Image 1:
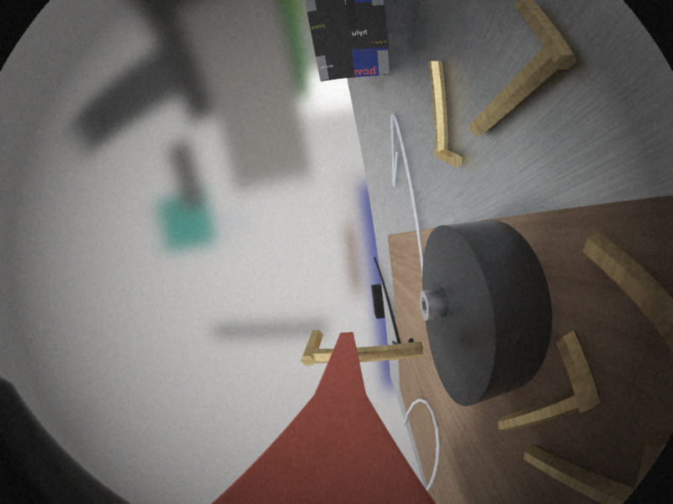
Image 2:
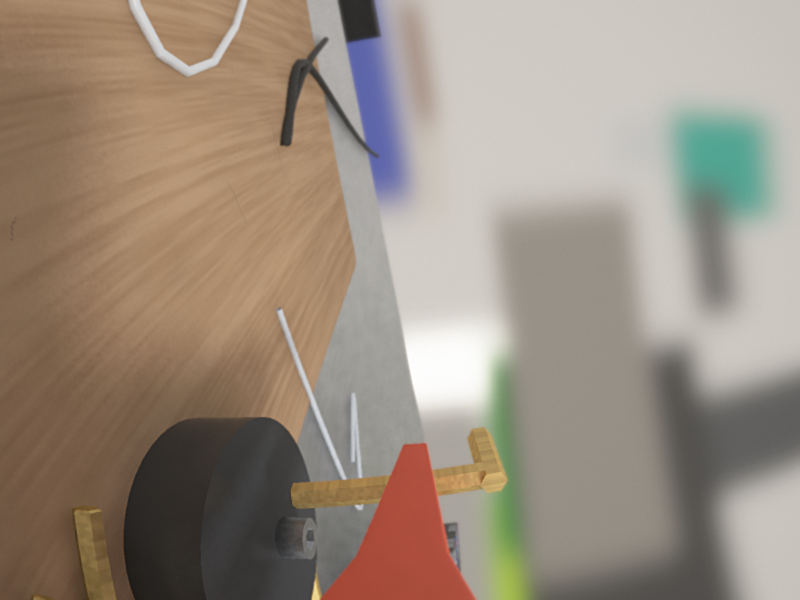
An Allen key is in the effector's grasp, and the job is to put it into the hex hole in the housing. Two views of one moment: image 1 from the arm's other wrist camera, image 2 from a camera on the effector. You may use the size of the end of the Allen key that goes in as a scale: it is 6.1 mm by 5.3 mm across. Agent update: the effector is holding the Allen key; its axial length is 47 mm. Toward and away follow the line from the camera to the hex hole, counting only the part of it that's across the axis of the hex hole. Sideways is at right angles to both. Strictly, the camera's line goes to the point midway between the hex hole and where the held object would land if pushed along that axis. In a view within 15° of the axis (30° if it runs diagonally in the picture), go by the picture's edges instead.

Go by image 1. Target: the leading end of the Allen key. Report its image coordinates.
(421, 348)
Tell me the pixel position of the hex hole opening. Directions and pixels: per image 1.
(424, 305)
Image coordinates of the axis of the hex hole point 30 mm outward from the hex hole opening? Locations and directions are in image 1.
(341, 317)
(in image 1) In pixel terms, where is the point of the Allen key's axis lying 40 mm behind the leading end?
(319, 356)
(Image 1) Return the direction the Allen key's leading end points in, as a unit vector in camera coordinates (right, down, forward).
[0.98, -0.11, -0.16]
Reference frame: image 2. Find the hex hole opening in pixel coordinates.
(310, 538)
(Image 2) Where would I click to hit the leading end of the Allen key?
(293, 496)
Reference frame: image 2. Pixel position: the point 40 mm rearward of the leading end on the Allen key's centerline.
(473, 477)
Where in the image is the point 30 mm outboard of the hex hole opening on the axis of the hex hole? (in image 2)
(429, 537)
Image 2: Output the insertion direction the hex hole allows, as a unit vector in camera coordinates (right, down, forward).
[-0.99, 0.11, 0.12]
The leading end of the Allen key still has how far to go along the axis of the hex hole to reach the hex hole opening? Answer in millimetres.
1 mm
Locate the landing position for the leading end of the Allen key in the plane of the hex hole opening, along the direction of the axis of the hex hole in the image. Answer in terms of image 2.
(288, 495)
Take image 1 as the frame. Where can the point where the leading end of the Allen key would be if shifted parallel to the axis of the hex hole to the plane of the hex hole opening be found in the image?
(425, 348)
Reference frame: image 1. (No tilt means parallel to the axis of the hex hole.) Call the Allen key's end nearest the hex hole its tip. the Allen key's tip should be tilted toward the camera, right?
no
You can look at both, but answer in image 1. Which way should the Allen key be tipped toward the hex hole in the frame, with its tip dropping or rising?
rising
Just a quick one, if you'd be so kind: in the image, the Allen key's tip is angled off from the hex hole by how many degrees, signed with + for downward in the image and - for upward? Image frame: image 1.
+2.8°
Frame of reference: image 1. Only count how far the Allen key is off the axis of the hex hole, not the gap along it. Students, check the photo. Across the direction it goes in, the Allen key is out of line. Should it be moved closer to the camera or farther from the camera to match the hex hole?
Closer
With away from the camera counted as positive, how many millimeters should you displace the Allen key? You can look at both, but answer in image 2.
14 mm
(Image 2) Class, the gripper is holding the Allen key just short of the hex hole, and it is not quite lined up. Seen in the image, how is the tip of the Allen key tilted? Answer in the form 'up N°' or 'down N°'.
down 3.8°
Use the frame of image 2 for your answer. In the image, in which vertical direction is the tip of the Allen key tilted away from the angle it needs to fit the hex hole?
Down
